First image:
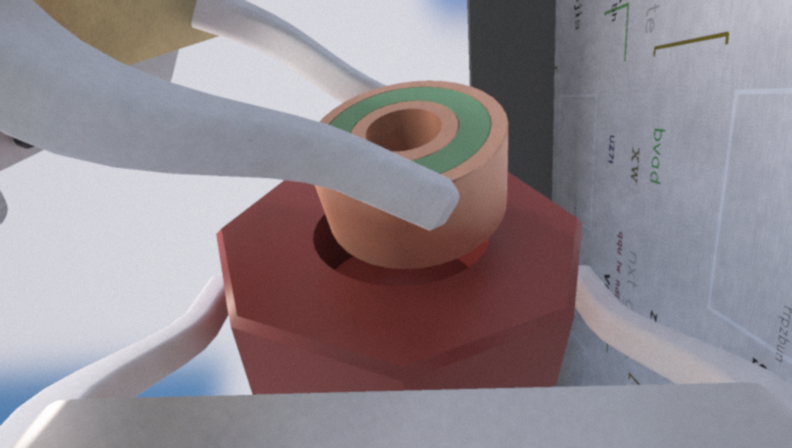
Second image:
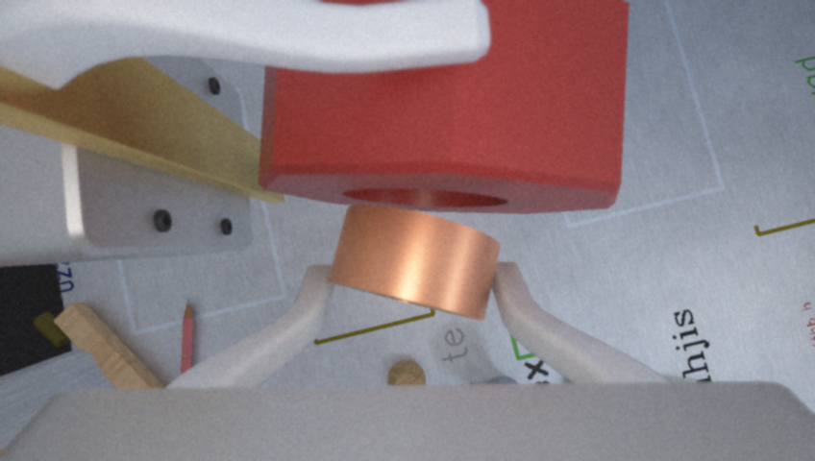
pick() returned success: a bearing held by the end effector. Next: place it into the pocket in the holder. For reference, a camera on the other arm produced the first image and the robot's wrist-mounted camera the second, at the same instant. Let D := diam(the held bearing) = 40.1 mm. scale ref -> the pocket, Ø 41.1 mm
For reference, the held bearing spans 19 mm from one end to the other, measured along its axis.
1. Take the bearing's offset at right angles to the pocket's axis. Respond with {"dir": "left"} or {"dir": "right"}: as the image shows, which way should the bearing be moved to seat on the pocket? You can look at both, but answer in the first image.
{"dir": "left"}
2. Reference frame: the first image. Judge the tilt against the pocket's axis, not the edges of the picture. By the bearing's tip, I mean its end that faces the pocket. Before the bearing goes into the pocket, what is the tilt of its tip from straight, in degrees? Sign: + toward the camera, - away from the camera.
-11°
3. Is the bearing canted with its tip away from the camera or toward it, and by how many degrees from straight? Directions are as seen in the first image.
Tip away from the camera, 11°
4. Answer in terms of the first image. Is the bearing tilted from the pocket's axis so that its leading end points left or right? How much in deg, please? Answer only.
right, 7°
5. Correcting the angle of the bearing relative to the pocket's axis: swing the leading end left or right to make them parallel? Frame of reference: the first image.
left
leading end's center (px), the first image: [415, 200]
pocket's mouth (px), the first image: [400, 229]
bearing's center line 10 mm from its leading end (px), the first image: [409, 165]
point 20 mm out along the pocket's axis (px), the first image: [398, 150]
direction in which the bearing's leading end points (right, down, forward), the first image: [0.16, 0.71, 0.69]
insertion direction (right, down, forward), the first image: [0.03, 0.84, 0.55]
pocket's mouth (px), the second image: [424, 199]
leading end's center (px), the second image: [422, 229]
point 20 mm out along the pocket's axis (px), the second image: [420, 279]
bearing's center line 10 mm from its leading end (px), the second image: [413, 267]
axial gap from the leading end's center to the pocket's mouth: 0.0075 m
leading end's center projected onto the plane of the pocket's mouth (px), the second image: [424, 200]
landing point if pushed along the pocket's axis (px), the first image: [415, 228]
